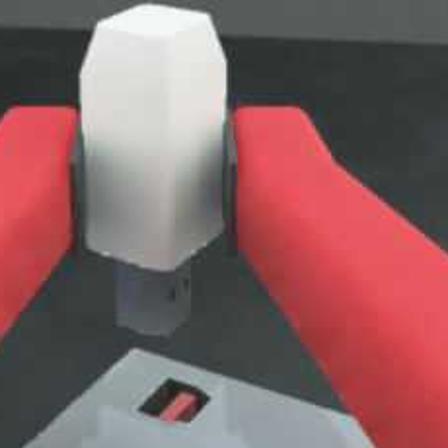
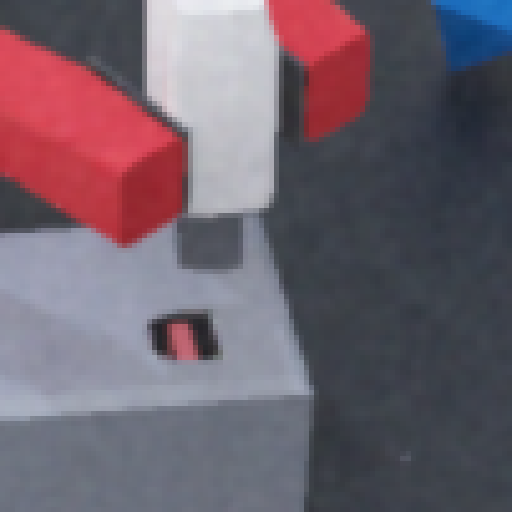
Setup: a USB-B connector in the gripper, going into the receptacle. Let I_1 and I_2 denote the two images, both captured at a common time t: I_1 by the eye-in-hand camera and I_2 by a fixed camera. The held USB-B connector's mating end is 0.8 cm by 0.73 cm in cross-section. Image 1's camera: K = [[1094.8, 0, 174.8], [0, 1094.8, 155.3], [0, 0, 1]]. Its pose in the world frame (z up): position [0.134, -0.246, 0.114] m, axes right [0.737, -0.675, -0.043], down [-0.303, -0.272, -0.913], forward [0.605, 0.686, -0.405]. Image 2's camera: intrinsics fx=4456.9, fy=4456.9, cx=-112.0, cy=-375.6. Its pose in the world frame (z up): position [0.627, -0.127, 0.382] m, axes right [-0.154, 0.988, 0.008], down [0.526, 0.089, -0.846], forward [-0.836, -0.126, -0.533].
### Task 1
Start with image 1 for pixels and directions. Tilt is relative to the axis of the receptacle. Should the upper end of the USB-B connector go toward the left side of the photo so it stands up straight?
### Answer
Yes
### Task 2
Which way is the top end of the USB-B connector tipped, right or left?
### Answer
It's tipped right.
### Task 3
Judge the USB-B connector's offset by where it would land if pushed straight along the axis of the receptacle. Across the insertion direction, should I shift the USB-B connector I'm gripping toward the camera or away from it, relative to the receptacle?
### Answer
I should shift it toward the camera.
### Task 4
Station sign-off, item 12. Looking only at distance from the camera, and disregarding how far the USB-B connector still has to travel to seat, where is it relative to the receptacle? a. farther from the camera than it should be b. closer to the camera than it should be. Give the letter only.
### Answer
a
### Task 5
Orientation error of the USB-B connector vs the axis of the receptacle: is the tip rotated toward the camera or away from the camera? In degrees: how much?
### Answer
Toward, 1°
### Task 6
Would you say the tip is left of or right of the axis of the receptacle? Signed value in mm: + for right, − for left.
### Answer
-2.1
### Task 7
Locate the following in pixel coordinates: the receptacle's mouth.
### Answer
(176, 402)
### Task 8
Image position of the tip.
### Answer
(156, 319)
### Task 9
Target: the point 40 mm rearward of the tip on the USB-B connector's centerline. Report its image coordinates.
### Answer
(154, 30)
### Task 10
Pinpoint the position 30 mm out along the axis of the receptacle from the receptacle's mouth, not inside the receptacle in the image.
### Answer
(166, 207)
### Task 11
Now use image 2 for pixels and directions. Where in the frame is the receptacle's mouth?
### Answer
(183, 336)
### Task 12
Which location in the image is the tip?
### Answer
(205, 250)
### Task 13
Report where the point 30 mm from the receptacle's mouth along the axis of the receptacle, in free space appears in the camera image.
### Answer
(194, 142)
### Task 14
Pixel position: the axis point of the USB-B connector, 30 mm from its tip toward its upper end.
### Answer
(211, 57)
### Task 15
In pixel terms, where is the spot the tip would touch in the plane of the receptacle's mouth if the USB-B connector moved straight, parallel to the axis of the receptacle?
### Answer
(200, 332)
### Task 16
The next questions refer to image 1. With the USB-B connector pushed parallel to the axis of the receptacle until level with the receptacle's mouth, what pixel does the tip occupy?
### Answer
(161, 399)
